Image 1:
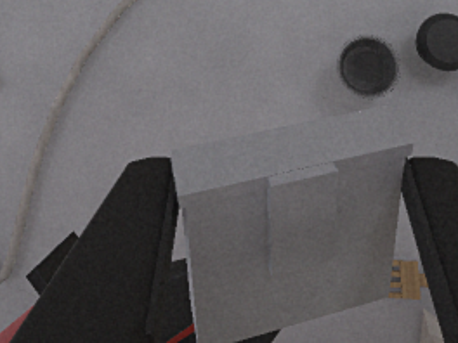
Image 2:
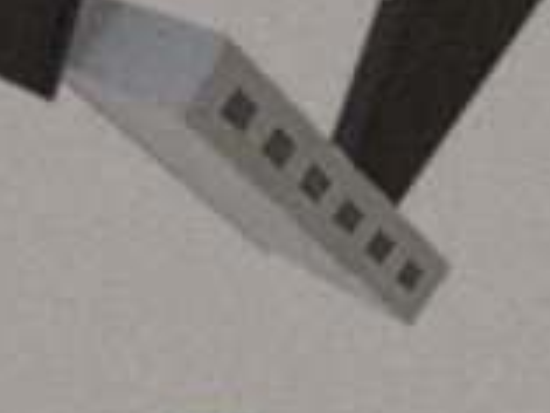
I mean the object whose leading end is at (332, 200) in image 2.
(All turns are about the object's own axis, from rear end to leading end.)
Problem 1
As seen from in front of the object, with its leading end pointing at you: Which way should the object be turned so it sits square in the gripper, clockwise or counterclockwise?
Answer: counterclockwise

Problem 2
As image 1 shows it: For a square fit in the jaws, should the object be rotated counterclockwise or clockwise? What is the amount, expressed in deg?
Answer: clockwise, 15.7°

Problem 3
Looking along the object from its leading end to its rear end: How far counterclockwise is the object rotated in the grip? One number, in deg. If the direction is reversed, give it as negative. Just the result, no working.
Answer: -15.7

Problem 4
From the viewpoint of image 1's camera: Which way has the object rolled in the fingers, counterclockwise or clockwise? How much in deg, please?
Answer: counterclockwise, 15.7°
